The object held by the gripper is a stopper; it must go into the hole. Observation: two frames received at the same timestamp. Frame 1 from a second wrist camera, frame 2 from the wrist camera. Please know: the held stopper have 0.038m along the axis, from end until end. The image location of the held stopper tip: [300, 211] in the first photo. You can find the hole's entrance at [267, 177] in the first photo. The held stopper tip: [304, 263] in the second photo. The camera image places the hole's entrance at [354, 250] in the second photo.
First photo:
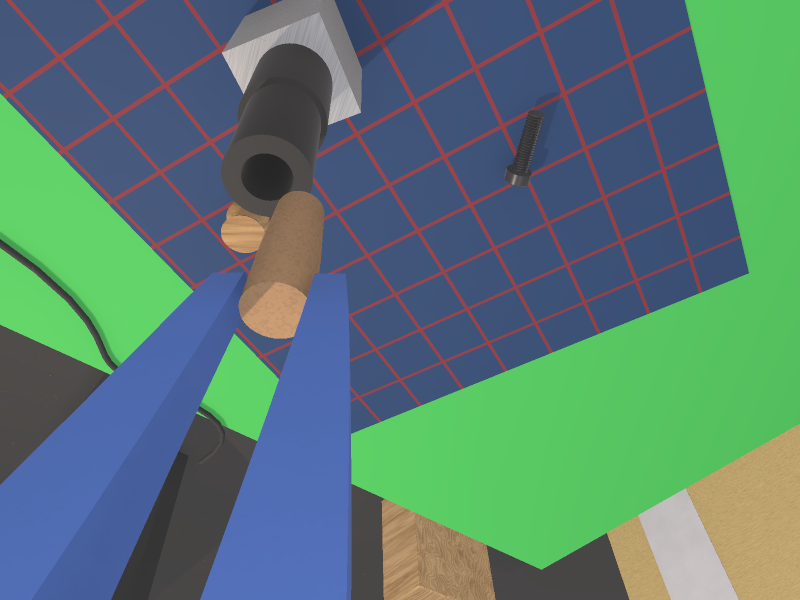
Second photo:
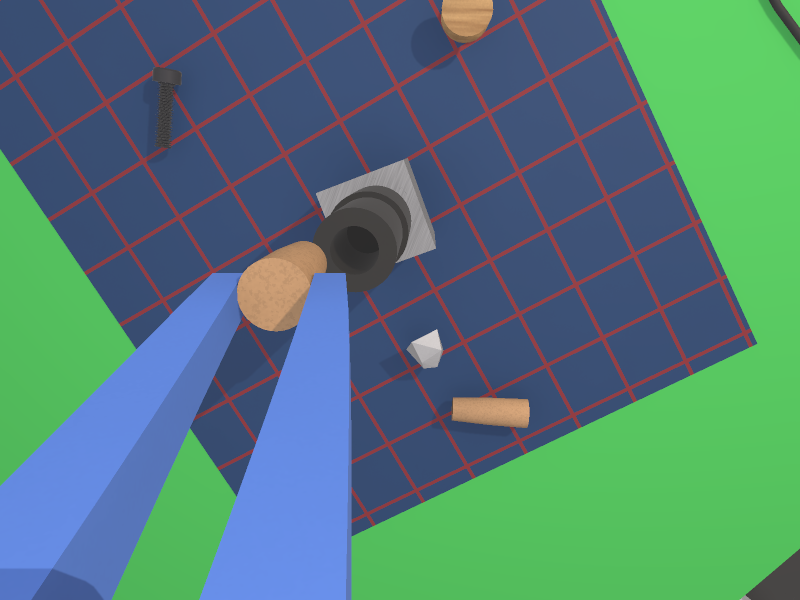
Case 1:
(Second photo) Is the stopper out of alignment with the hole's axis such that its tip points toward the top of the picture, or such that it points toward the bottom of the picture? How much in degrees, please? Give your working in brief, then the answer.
Tip at [304, 263]
30 mm back along its center line: [281, 287]
If it were straight, that would be at [275, 289]
The difference has a component of 2.5 px toward the top of the picture
At about 4.78 px/mm, that's 2.5 / 4.78 = 0.5 mm
Its back end leans asin(0.5 / 30) = 1° that way, so its tip points toward the bottom of the picture
So: down, 1 degree
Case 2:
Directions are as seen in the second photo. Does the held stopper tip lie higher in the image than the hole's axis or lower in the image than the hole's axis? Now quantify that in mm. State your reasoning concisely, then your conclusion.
Tip at [304, 263], hole at [354, 250]
Gap along the axis ≈ 19.1 mm
Pushed straight in, it lands at [317, 251]
Its miss has a component of 1.2 px toward the bottom of the picture
Scale that way ≈ 3.51 px/mm
Offset = 1.2 / 3.51 = 0.3 mm
So: lower, 0.3 mm
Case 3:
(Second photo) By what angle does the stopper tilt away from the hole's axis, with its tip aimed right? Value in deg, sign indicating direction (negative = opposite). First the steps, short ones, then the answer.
Tip at [304, 263]
30 mm back along its center line: [281, 287]
If it were straight, that would be at [275, 289]
The difference has a component of 6.4 px right
At about 4.84 px/mm, that's 6.4 / 4.84 = 1.3 mm
Its back end leans asin(1.3 / 30) = 2° that way, so its tip points left
So: -2
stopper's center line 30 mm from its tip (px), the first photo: [281, 287]
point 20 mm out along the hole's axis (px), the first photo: [256, 215]
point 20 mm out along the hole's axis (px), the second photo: [345, 263]
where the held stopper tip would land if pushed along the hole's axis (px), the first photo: [306, 176]
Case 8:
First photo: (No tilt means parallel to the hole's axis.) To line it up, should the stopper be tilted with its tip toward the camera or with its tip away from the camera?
Tilt it 2° with its tip away from the camera.
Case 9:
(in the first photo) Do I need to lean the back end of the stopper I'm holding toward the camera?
Yes.
